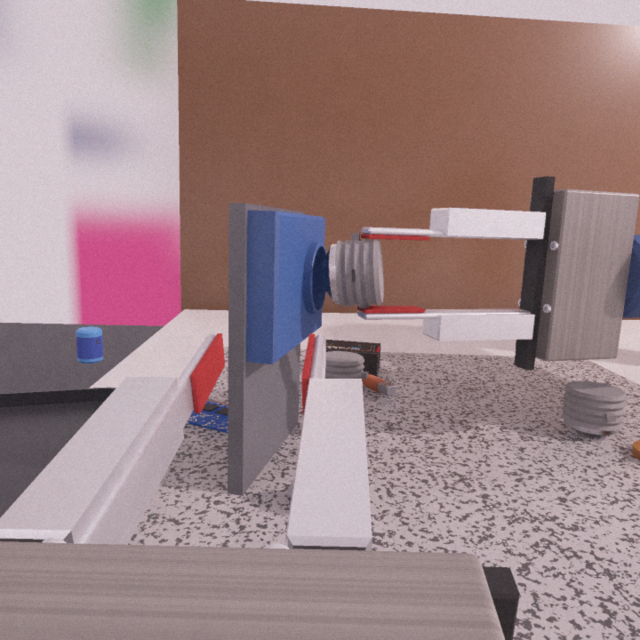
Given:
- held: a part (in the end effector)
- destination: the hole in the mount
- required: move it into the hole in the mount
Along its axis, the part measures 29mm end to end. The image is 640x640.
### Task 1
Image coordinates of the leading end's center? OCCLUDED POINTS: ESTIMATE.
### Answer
(324, 274)
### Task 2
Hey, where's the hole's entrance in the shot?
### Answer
(320, 278)
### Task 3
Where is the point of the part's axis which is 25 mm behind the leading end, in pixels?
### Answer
(372, 272)
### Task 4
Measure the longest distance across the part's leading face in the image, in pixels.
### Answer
29 px
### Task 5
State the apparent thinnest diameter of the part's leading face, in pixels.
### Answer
5 px
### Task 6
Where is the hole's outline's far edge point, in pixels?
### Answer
(326, 278)
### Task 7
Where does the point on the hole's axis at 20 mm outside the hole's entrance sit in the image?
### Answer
(357, 280)
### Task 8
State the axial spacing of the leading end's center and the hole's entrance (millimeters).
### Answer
3.3 mm
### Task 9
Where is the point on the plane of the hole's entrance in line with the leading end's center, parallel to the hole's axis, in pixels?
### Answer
(318, 274)
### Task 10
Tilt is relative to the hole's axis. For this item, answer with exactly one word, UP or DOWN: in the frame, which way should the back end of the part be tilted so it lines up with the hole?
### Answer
DOWN
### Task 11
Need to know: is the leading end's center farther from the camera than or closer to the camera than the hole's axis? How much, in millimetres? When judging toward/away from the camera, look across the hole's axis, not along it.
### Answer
Hard to tell from this view: probably between 8.0 mm closer and 3.0 mm farther. I'd look again from closer, or from another side.
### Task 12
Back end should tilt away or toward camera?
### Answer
toward
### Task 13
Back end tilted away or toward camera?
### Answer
away
